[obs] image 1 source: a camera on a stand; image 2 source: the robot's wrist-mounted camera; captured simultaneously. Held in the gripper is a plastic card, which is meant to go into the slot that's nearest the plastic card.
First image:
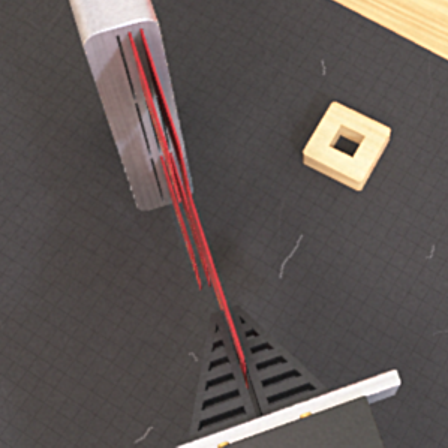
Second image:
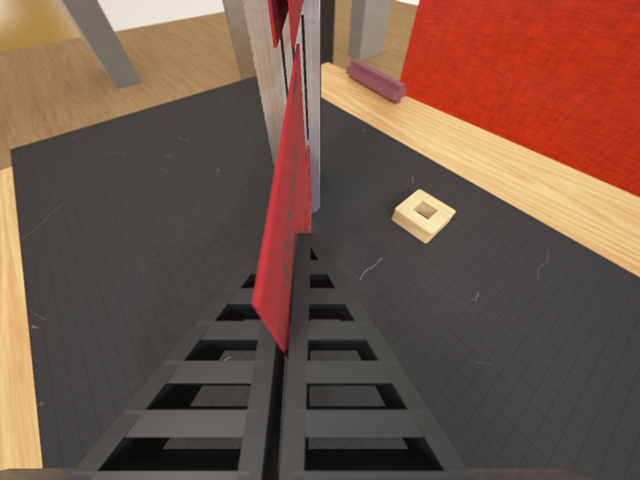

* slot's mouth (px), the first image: (163, 124)
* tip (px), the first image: (185, 189)
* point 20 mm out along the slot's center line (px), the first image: (176, 162)
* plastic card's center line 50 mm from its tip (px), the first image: (219, 293)
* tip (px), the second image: (303, 125)
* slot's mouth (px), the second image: (305, 89)
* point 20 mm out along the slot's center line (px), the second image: (304, 109)
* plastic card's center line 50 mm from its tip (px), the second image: (295, 217)
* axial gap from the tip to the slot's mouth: 33.6 mm
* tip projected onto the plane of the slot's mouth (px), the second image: (305, 89)
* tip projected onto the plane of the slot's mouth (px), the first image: (164, 124)
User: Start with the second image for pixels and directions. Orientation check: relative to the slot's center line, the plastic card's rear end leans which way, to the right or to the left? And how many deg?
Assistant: 0°
